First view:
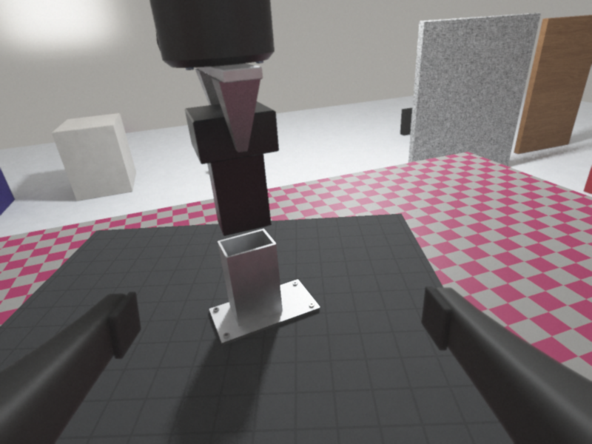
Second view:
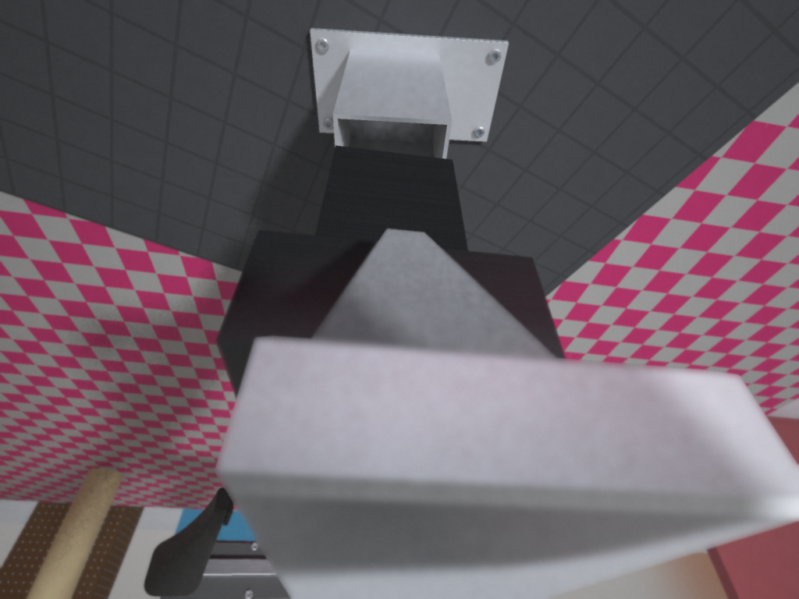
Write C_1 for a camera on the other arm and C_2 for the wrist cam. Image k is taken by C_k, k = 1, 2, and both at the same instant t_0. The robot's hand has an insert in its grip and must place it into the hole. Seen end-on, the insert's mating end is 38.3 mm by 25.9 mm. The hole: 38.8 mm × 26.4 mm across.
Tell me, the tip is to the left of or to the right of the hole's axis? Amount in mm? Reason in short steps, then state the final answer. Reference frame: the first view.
Tip at (244, 224), hole at (246, 242)
Gap along the axis ≈ 17.6 mm
Pushed straight in, it lands at (247, 243)
Its miss has a component of 0.6 px to the right
Scale that way ≈ 1.22 px/mm
Offset = 0.6 / 1.22 = 0.5 mm
So: right, 0.5 mm
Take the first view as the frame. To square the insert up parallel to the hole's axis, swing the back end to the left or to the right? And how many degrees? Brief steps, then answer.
Tip at (244, 224)
50 mm back along its center line: (235, 165)
If it were straight, that would be at (235, 165)
The difference has a component of 0.0 px to the right
At about 1.36 px/mm, that's 0.0 / 1.36 = 0.0 mm
Its back end leans asin(0.0 / 50) = 0° that way
So: 0°
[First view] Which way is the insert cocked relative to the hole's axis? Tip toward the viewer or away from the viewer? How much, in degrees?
0°
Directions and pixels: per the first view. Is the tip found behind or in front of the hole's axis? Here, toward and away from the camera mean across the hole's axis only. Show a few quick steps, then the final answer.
The first view: tip at (244, 224), hole at (246, 242)
The second view: tip at (390, 185), hole at (391, 156)
Let g be the gap along the axis, d the offset away from the first view's camera, and s the offset to the right in the first view
s ≈ 0.5 mm
In the first view it looks 14.6 mm out along the axis: 0.87 g + 0.5 d = 14.6
In the second view it looks 9.5 mm out along the axis: 0.47 g - 0.86 d + 0.21 s = 9.5
Solving: g = 17.5 mm, d = -1.3 mm
So: in front
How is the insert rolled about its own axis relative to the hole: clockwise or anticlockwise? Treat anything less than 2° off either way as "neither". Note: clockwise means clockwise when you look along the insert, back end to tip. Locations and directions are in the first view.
clockwise
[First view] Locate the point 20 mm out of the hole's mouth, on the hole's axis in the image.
(243, 221)
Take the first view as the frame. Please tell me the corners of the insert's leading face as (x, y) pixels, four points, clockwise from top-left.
(219, 223), (261, 214), (269, 225), (225, 236)
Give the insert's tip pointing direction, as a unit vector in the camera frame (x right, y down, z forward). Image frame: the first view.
[0.06, 0.88, 0.46]
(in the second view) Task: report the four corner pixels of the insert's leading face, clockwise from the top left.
(339, 147), (448, 160), (434, 218), (338, 208)
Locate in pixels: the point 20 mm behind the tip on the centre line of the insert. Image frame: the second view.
(389, 220)
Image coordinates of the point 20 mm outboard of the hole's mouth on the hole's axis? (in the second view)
(390, 185)
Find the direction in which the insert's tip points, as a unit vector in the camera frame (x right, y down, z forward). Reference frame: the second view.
[0.00, -0.74, 0.67]
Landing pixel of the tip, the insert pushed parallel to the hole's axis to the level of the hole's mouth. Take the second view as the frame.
(391, 160)
